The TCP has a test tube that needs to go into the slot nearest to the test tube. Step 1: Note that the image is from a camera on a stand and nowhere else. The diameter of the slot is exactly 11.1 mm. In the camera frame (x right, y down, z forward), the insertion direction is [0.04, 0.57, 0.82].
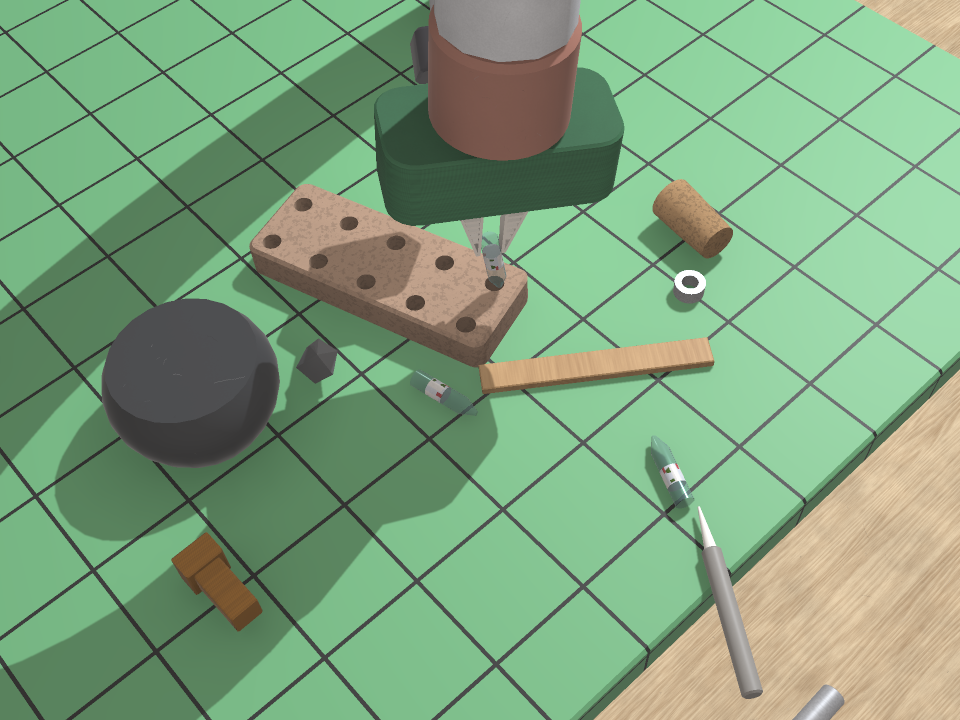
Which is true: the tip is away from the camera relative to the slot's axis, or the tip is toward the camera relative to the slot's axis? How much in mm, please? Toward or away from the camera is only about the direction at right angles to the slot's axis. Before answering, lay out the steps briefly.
Tip at (499, 286), slot at (494, 283)
Gap along the axis ≈ 2.3 mm
Pushed straight in, it lands at (499, 288)
Its miss has a component of 5.6 px toward the camera
Scale that way ≈ 1.39 px/mm
Offset = 5.6 / 1.39 = 4.0 mm
=> 4.0 mm toward
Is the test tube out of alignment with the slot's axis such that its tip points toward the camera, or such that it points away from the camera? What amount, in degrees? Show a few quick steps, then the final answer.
Tip at (499, 286)
30 mm back along its center line: (492, 252)
If it were straight, that would be at (498, 251)
The difference has a component of 0.6 px toward the camera
At about 1.42 px/mm, that's 0.6 / 1.42 = 0.4 mm
Its tail end leans asin(0.4 / 30) = 1° that way, so its tip points away from the camera
=> 1 degree away
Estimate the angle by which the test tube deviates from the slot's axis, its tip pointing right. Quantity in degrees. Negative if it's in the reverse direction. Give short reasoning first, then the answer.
Tip at (499, 286)
30 mm back along its center line: (492, 252)
If it were straight, that would be at (498, 251)
The difference has a component of 6.3 px left
At about 1.85 px/mm, that's 6.3 / 1.85 = 3.4 mm
Its tail end leans asin(3.4 / 30) = 7° that way, so its tip points right
=> +7
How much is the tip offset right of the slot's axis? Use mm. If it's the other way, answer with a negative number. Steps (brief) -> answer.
Tip at (499, 286), slot at (494, 283)
Gap along the axis ≈ 2.3 mm
Pushed straight in, it lands at (499, 288)
Its miss has a component of 4.8 px right
Scale that way ≈ 1.77 px/mm
Offset = 4.8 / 1.77 = 2.7 mm
=> +2.7
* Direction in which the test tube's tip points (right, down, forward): [0.15, 0.55, 0.82]
